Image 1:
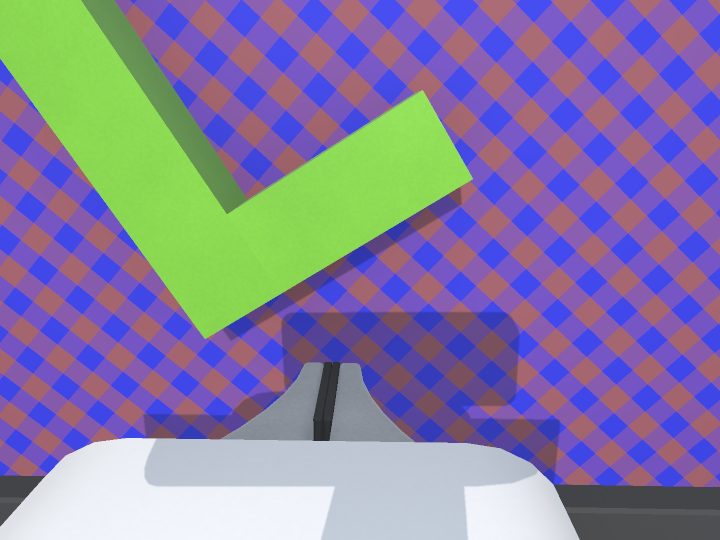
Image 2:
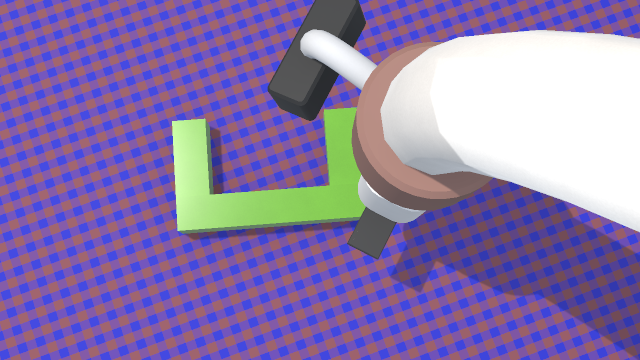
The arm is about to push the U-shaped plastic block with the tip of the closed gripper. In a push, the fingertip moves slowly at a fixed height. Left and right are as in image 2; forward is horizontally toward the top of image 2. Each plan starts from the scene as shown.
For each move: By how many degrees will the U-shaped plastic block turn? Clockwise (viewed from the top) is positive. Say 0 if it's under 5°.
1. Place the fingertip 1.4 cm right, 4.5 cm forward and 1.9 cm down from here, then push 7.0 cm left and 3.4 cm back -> 0
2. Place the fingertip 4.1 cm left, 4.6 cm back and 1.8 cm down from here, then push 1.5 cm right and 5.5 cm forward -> -23
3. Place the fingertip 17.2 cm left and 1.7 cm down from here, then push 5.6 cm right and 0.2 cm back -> 0
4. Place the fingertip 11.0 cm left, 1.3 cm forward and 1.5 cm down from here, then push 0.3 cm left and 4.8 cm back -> -21
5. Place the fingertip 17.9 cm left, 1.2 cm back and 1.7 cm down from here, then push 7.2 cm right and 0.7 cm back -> -7
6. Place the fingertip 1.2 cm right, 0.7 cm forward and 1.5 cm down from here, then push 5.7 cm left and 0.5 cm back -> 0
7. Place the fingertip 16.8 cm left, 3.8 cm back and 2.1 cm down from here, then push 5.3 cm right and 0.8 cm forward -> -8
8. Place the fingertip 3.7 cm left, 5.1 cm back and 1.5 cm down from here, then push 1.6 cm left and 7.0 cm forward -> -32
